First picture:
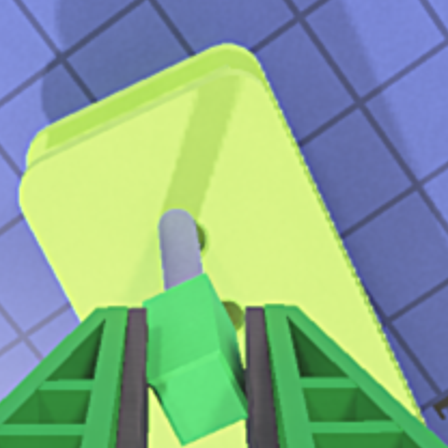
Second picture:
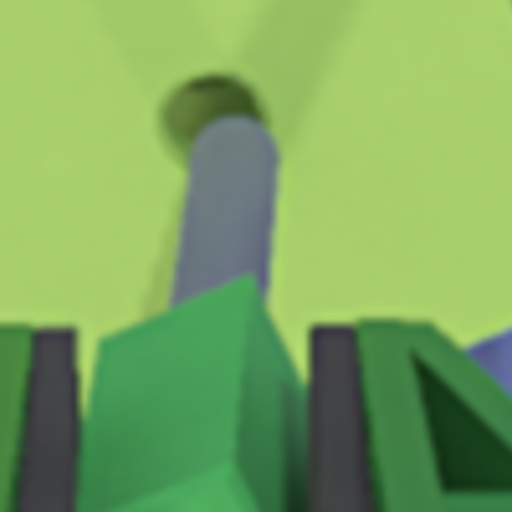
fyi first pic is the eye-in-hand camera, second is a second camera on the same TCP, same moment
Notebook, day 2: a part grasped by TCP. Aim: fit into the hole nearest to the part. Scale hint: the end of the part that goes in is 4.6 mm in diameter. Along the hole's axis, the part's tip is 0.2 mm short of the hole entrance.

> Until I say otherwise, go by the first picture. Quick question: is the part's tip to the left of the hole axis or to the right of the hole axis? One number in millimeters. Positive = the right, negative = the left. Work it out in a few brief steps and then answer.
Tip at [176, 226], hole at [186, 241]
Gap along the axis ≈ 0.2 mm
Pushed straight in, it lands at [176, 226]
Its miss has a component of 8.8 px to the left
Scale that way ≈ 8.17 px/mm
Offset = 8.8 / 8.17 = 1.1 mm
Final answer: -1.1

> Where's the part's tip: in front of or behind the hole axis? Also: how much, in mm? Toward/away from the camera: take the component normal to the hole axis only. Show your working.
The first picture: tip at [176, 226], hole at [186, 241]
The second picture: tip at [235, 159], hole at [212, 122]
Let g be the gap along the axis, d the offset away from the first picture's camera, and s the offset to the right in the first picture
s ≈ -1.1 mm
In the first picture it looks -1.8 mm out along the axis: 0.32 g + 0.95 d + 0.01 s = -1.8
In the second picture it looks 1.8 mm out along the axis: 0.31 g - 0.95 d + 0.1 s = 1.8
Solving: g = 0.2 mm, d = -1.9 mm
Final answer: In front, 1.9 mm

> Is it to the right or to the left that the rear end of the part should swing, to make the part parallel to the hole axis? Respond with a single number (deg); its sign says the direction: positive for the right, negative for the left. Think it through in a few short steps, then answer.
Tip at [176, 226]
50 mm back along its center line: [199, 389]
If it were straight, that would be at [185, 390]
The difference has a component of 13.7 px to the right
At about 10.57 px/mm, that's 13.7 / 10.57 = 1.3 mm
Its rear end leans asin(1.3 / 50) = 1° that way, so its tip points to the left
Final answer: -1
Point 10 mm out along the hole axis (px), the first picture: [188, 268]
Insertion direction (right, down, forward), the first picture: [0.01, -0.38, 0.93]
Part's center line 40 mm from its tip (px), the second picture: [200, 459]
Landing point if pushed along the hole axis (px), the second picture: [235, 158]

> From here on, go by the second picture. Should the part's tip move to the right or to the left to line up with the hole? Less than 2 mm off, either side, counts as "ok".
ok

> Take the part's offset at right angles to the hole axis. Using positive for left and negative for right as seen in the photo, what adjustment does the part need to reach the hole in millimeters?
+1.3 mm

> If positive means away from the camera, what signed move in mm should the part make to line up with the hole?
-1.9 mm

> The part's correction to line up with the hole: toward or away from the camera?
Toward
